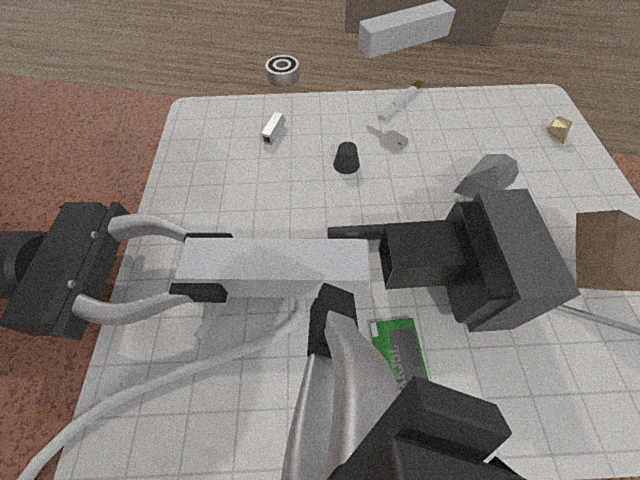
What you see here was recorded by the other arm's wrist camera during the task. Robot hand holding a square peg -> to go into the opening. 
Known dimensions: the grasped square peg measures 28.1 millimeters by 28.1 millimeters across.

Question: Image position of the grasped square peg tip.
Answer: (367, 269)
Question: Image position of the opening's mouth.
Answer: (385, 257)
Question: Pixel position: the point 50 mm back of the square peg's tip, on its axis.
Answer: (289, 268)
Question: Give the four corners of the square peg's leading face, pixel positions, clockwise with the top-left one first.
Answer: (368, 241), (370, 279), (366, 296), (364, 261)
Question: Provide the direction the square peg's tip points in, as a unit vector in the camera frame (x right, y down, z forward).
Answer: [1.00, 0.01, -0.02]
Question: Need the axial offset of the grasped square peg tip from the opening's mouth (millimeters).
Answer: 11.6 mm
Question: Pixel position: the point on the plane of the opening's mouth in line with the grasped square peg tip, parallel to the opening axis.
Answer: (385, 268)
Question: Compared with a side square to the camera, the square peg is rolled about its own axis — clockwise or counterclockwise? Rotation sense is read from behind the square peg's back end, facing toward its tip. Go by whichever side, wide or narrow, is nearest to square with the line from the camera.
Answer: Counterclockwise
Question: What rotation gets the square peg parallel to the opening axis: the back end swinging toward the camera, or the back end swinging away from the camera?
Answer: Toward
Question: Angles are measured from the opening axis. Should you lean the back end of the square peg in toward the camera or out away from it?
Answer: toward
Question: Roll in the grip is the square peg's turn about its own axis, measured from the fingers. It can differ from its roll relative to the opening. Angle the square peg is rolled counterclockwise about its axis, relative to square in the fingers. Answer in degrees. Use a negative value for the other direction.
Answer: +1
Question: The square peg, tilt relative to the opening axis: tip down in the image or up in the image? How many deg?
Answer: Down, 4 deg
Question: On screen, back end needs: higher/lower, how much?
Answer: Lower, 4°
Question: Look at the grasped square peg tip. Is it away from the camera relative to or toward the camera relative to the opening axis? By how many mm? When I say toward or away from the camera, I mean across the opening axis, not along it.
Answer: Can't tell exactly from this view: somewhere between 7.0 mm toward and 6.0 mm away. I'd look again from closer, or from another side.
